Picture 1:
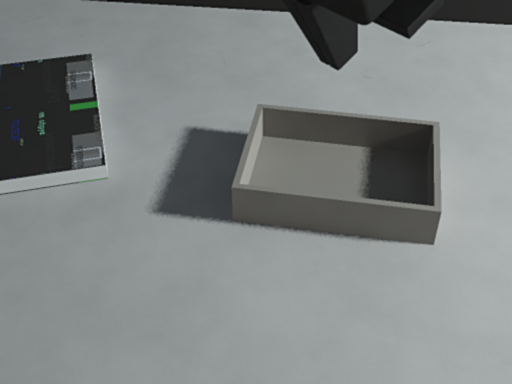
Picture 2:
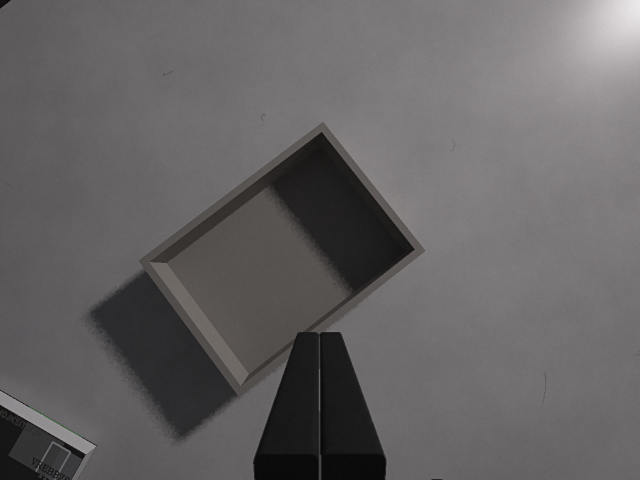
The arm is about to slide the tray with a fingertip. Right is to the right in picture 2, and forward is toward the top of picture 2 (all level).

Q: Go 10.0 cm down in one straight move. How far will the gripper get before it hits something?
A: About 8.9 cm
